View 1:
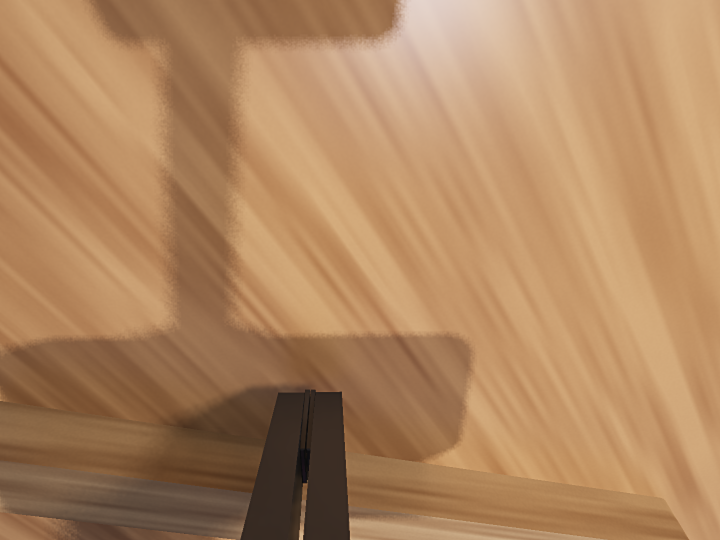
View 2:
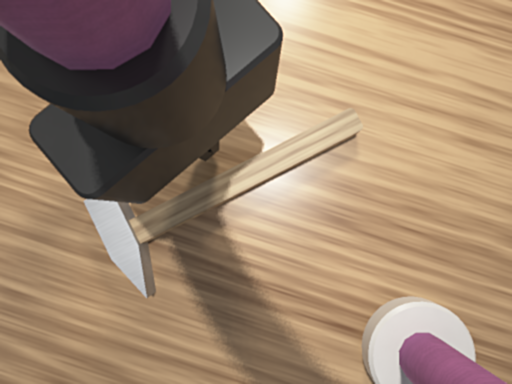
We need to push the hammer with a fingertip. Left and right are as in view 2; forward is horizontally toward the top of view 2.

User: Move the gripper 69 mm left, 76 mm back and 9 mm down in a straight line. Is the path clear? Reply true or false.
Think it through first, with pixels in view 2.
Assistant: Path of the gripper's tip: (208, 150) to (133, 235)
Height above the table: 8 mm to -1 mm
After 45 mm, a finger hits the hammer at (169, 199).
Answer: false
